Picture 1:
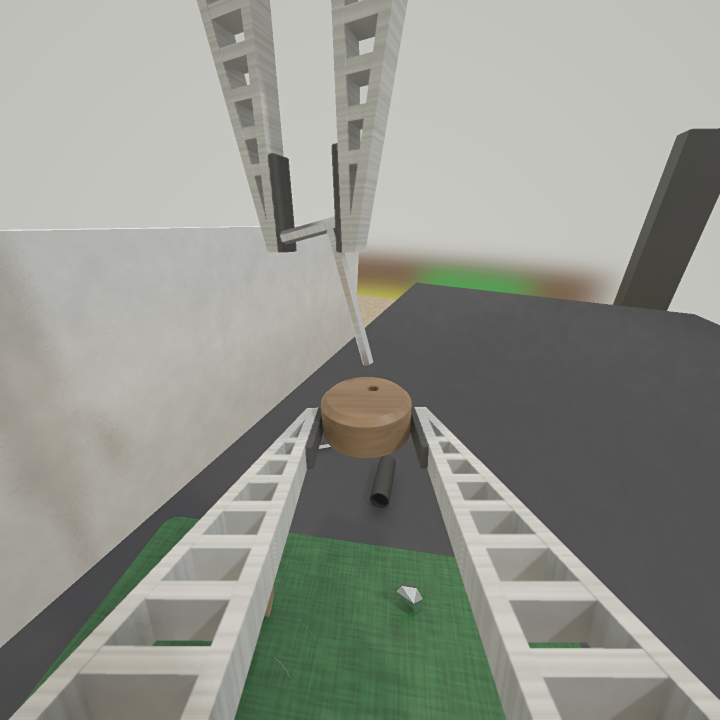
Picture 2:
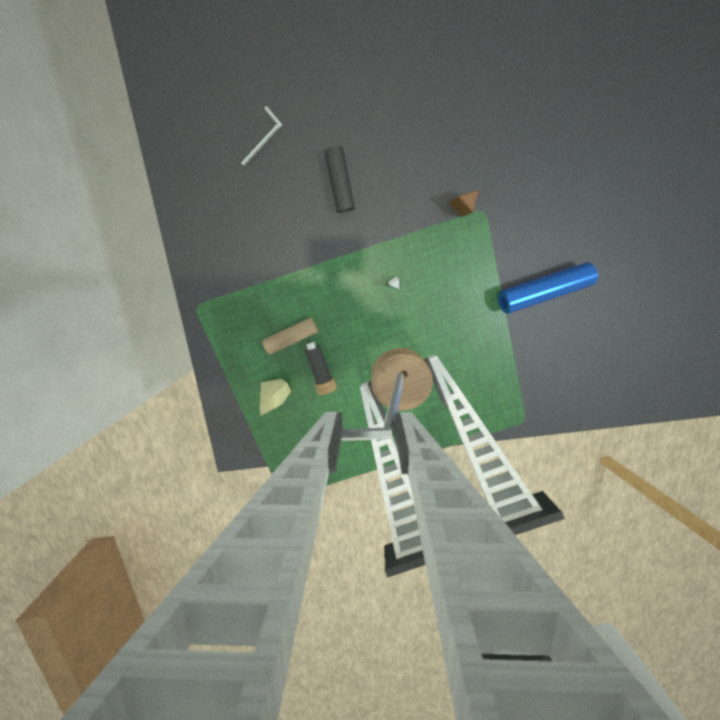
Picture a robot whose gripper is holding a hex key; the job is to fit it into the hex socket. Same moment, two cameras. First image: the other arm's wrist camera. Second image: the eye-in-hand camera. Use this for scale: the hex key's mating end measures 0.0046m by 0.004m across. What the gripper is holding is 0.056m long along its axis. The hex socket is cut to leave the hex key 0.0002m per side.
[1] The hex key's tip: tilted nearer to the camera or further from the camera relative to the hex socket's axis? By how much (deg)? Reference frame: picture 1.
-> 0°

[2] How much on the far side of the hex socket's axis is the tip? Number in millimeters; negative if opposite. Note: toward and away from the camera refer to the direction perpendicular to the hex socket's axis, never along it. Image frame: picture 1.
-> 3.7

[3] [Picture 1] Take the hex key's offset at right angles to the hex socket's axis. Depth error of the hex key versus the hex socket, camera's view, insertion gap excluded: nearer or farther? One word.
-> farther

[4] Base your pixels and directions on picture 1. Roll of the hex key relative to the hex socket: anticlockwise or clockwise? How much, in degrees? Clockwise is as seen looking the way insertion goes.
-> Can't tell exactly from this view: probably between 20° clockwise and 11° anticlockwise. A closer look or another angle would help.

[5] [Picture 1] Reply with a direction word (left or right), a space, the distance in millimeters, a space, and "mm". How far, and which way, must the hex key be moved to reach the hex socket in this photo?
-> right 1.8 mm

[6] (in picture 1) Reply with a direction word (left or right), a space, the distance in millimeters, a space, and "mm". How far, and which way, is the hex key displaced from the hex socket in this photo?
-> left 1.8 mm
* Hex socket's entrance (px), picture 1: (372, 388)
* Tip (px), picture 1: (368, 363)
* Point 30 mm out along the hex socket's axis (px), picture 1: (372, 317)
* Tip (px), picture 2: (400, 376)
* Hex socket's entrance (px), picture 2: (403, 374)
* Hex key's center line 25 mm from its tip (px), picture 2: (395, 398)
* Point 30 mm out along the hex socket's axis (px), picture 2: (411, 395)
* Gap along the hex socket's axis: 9.5 mm
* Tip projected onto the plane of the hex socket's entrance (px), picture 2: (398, 370)
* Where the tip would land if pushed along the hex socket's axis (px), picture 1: (368, 383)
